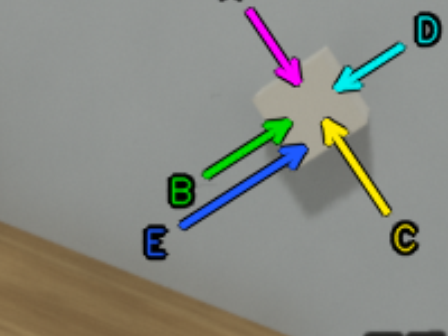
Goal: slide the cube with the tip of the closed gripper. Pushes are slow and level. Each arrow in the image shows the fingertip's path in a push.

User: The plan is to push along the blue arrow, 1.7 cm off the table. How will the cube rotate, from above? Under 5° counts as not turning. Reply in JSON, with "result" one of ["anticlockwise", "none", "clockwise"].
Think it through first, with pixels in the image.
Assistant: The push goes from (183, 225) to (302, 148).
In the image, it goes mostly right.
The center of mass is at (312, 104). Projected to the push's height, it's at (310, 108).
The push's line passes below the center of mass.
Pushing right, below the center of mass, turns it counterclockwise.
Answer: {"result": "anticlockwise"}
